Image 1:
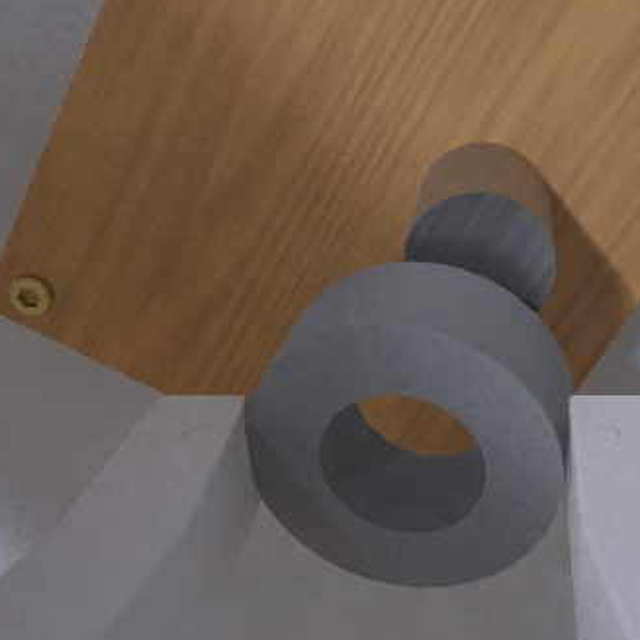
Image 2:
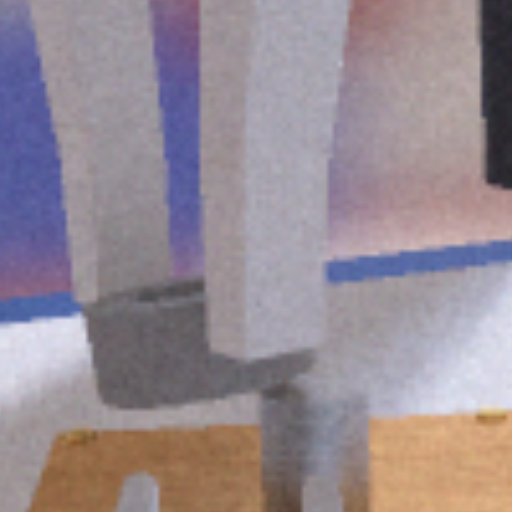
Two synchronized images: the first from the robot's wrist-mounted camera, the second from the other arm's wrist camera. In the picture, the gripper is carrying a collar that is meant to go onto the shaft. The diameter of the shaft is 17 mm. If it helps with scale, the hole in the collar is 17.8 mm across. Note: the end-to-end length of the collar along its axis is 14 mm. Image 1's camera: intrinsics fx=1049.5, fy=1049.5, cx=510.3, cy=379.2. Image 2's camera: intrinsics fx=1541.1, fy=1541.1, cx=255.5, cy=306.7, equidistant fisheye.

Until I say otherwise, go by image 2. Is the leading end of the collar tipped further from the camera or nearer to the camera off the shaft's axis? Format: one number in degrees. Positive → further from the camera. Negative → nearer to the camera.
-4

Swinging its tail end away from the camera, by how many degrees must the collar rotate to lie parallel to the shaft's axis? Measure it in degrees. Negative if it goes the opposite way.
-4

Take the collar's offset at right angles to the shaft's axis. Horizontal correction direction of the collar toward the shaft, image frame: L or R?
R

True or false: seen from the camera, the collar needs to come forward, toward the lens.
False

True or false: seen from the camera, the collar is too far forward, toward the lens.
True
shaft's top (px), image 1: (479, 266)
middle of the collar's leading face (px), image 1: (428, 393)
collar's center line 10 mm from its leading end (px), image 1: (410, 443)
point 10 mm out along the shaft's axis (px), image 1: (477, 301)
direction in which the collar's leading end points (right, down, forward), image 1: [0.13, -0.53, 0.84]
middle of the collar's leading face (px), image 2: (209, 379)
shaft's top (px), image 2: (312, 386)
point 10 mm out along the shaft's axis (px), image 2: (310, 323)
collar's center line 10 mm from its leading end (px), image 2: (197, 315)
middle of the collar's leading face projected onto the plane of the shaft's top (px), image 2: (210, 396)
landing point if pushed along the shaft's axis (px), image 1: (429, 382)

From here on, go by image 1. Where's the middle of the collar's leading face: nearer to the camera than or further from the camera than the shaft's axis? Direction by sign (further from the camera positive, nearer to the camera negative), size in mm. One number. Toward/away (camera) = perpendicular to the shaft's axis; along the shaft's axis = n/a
+15.3
